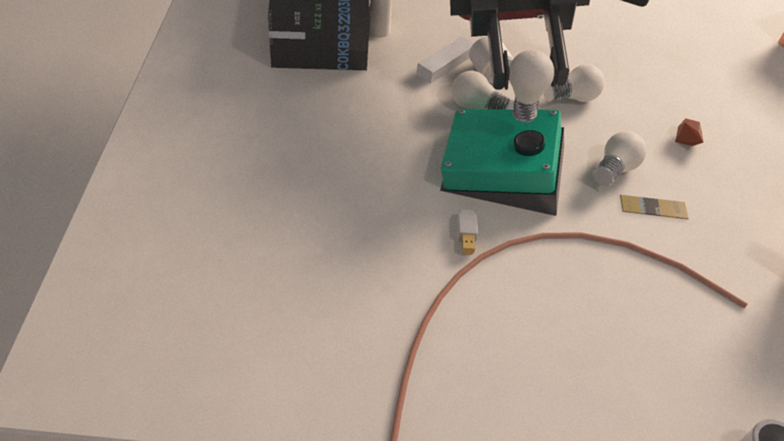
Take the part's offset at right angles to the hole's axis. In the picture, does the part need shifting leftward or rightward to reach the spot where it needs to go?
It needs shifting rightward.
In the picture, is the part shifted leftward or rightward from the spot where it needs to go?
It's shifted leftward.
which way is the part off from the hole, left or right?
left
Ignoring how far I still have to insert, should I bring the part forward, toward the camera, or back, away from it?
I should bring it forward.
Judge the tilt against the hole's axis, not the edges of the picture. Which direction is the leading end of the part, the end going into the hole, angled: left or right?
left
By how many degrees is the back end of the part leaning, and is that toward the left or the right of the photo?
9°, toward the right.
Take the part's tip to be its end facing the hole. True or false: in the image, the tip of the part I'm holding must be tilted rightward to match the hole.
True
